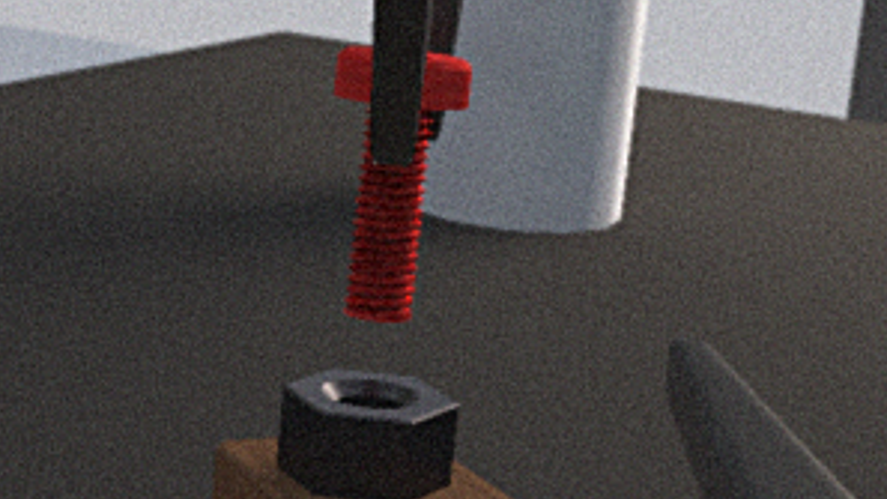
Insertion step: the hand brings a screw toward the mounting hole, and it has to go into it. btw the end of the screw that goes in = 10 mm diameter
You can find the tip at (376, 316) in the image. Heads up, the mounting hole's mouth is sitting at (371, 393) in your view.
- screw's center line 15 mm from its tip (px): (388, 212)
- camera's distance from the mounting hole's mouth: 33.1 cm
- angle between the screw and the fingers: 4°
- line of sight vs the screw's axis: 79°
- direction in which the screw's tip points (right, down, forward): [-0.10, 0.98, 0.18]
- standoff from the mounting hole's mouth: 13.2 mm
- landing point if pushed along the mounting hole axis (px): (368, 403)
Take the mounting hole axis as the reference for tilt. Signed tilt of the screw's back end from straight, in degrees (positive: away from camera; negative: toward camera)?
+4°
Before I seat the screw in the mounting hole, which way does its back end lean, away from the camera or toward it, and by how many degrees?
Away from the camera, by 4 degrees.
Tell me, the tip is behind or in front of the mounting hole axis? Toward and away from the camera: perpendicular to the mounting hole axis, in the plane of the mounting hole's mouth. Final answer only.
in front
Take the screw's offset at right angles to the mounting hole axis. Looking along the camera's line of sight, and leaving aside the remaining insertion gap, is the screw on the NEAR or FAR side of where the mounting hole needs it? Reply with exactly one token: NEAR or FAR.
NEAR
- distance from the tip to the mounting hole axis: 5.2 mm
